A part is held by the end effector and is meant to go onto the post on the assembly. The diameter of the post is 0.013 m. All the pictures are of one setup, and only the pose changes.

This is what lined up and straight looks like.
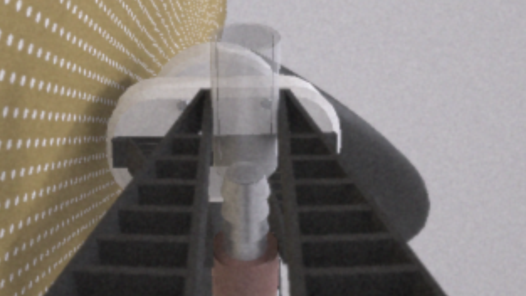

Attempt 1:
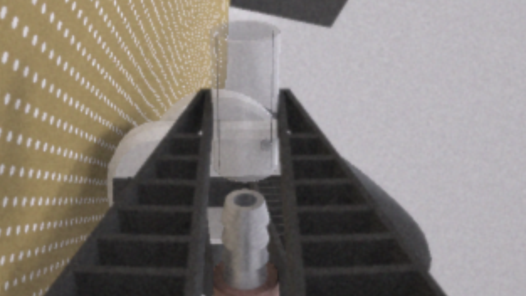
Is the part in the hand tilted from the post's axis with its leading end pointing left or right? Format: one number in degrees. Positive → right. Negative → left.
0.0

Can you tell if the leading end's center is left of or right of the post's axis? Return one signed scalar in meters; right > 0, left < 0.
0.0000

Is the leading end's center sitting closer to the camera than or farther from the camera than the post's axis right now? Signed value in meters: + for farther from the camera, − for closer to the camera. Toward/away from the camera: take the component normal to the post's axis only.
0.0000
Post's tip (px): [244, 200]

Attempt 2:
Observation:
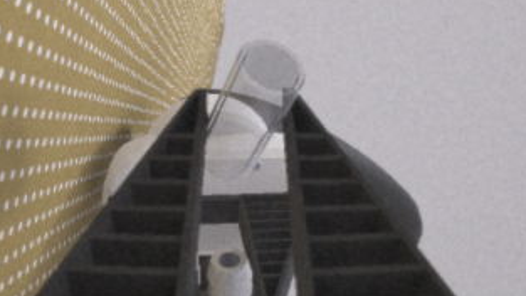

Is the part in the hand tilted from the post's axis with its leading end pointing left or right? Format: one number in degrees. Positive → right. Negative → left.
-17.0

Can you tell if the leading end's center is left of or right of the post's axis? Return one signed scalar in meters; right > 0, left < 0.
-0.0002

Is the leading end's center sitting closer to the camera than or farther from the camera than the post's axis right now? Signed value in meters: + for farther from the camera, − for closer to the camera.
0.0087
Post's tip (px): [229, 259]

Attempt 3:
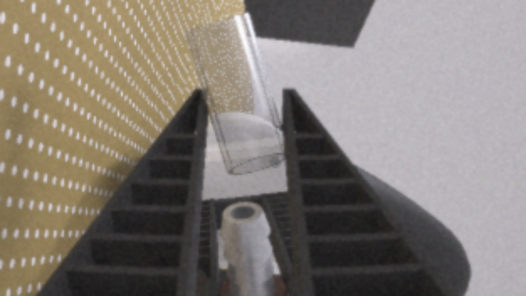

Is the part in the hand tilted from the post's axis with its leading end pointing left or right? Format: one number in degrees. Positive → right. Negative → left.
9.8

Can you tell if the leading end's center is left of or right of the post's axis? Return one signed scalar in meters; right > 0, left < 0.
0.0054

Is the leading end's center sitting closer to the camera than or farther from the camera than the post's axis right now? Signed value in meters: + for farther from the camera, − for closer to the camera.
-0.0005
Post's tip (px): [242, 212]
